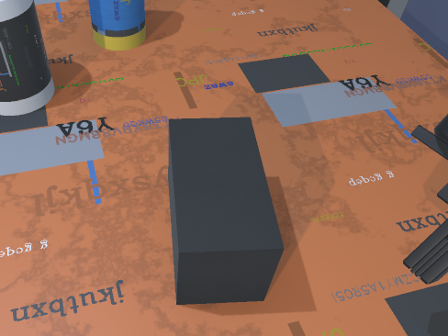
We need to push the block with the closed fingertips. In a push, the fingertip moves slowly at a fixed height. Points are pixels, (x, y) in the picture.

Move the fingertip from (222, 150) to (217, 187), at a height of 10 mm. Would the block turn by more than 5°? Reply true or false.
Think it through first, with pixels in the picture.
In the picture, it goes mostly down.
The center of mass is at (214, 207). Projected to the push's height, it's at (212, 225).
The push's line passes through the center of mass.
Pushing down, through the center of mass, slides it with almost no turn.
Answer: false
